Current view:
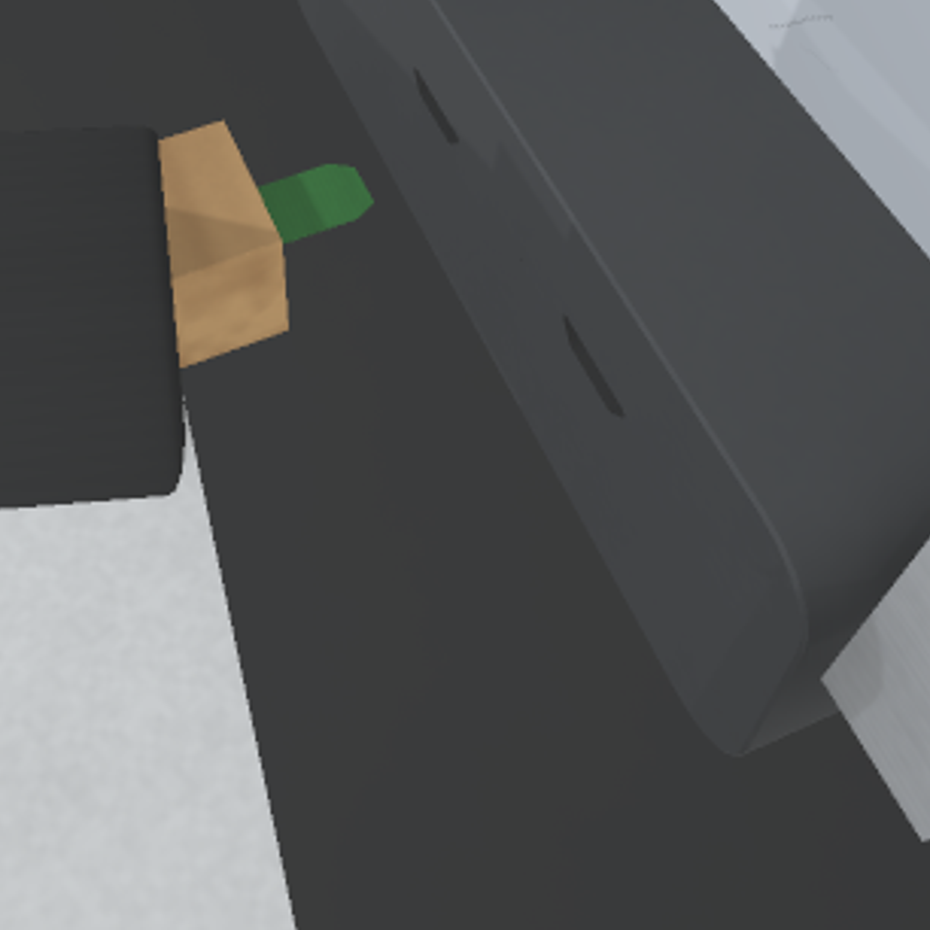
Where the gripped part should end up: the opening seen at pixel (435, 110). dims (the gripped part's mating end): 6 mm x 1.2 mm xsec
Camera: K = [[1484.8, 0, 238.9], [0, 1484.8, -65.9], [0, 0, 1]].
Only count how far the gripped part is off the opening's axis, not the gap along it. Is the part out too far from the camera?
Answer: Yes

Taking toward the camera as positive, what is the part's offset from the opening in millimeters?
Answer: -24.0 mm

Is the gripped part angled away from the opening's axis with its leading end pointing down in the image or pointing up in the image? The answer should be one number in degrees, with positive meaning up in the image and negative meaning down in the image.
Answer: 0

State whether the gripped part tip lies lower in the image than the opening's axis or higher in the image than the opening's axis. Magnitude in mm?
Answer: Lower, 3.6 mm

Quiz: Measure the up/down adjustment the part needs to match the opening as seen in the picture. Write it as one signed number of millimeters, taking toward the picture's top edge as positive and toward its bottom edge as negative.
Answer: +3.6 mm

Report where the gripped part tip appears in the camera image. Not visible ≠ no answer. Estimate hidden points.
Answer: (364, 187)

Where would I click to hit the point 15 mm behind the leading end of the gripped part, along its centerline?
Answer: (189, 246)

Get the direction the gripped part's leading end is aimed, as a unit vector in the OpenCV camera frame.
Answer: [0.94, -0.27, 0.22]

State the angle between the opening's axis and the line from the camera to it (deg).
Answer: 72°

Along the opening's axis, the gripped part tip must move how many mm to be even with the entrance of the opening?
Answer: 0.2 mm

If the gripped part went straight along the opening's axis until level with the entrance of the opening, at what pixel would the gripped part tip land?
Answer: (366, 187)

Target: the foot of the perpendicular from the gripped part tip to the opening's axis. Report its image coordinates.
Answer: (433, 110)

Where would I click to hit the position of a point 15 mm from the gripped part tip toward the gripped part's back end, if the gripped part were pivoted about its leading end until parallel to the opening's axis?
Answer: (189, 246)
